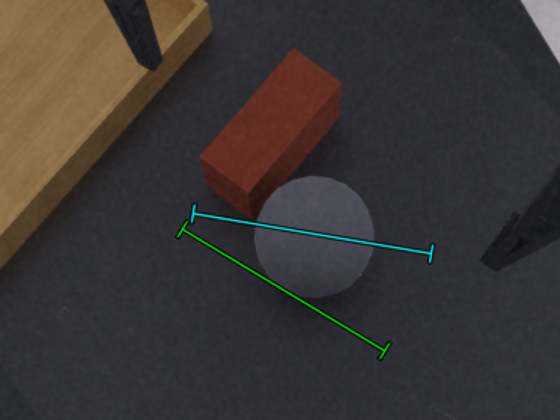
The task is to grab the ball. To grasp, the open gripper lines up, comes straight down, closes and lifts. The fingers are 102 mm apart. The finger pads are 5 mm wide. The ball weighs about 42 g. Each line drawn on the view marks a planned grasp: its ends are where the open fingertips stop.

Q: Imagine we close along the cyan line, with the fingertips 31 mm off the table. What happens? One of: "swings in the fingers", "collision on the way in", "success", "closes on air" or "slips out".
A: success
